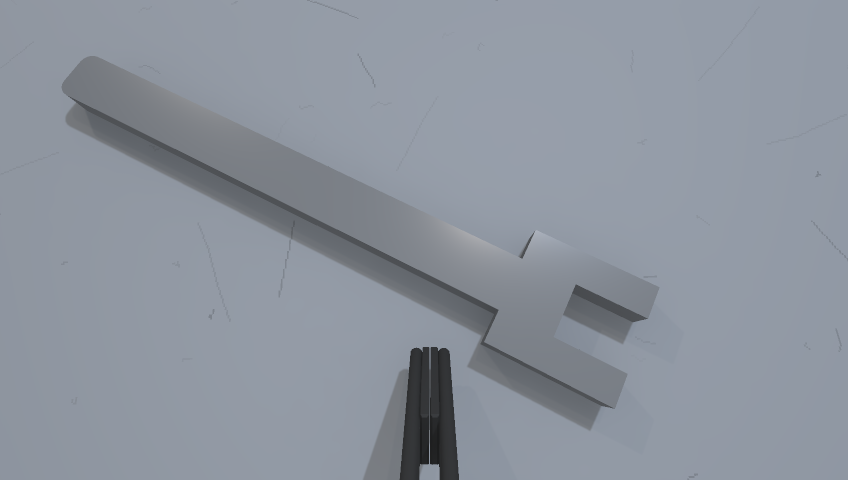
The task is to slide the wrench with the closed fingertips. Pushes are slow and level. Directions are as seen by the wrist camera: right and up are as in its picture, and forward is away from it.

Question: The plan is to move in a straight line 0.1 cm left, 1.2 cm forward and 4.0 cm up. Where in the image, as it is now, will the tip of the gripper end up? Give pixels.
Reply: (427, 216)

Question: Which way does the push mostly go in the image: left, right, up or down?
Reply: up

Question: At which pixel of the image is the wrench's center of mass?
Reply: (355, 212)

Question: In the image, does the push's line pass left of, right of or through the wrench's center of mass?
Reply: Right of it

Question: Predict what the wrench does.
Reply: It slides, and turns counterclockwise by about 10° (seen from above).

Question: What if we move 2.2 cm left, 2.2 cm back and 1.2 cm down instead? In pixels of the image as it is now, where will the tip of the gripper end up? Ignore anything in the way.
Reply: (327, 455)

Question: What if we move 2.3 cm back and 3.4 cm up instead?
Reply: (431, 237)
